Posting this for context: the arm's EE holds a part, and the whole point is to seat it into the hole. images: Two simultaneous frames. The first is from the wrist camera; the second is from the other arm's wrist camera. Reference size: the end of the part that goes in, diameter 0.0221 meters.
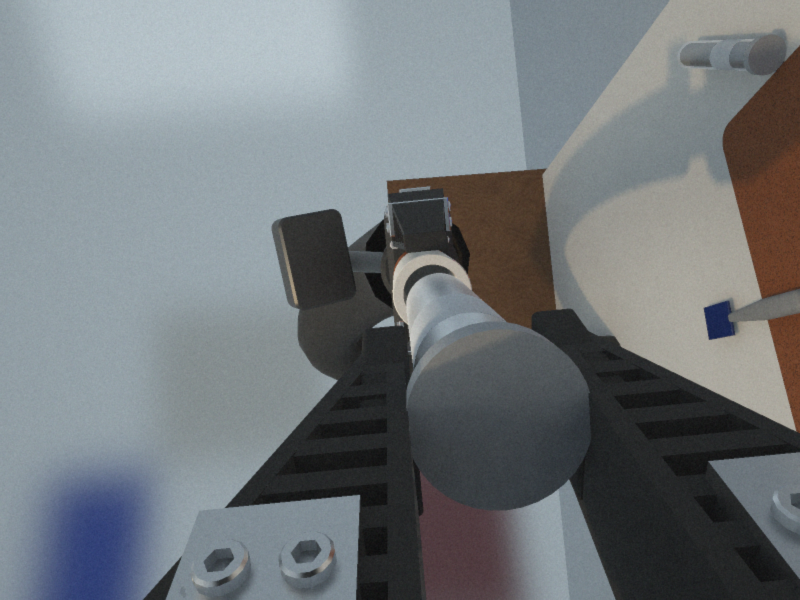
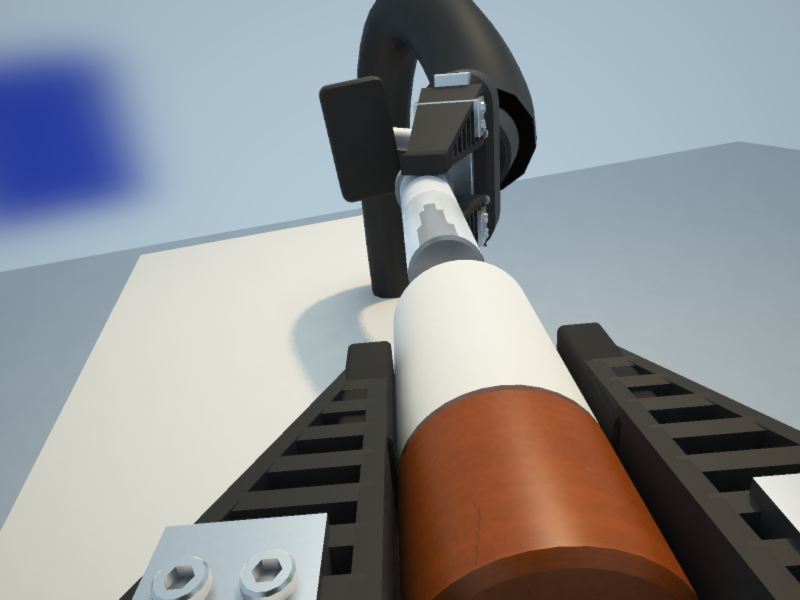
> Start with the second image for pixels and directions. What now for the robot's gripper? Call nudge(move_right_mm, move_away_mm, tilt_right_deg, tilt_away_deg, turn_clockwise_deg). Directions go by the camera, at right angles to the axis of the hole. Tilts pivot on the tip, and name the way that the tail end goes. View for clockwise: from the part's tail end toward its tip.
nudge(0.1, -0.1, 0, 0, 0)
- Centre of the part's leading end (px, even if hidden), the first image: (438, 305)
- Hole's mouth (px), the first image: (432, 293)
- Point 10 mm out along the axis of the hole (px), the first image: (434, 297)
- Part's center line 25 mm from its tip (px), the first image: (445, 318)
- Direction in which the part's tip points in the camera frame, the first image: [-0.01, -0.14, 0.99]
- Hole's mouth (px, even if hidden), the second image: (461, 323)
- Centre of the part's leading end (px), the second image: (447, 273)
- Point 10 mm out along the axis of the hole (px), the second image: (456, 305)
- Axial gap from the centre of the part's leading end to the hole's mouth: 32.4 mm
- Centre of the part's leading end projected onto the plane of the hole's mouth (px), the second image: (461, 324)
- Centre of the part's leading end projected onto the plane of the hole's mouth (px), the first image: (432, 293)

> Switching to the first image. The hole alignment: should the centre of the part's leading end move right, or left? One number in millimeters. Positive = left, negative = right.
+0.1

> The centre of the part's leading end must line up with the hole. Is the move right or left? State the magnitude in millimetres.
0.1 mm left
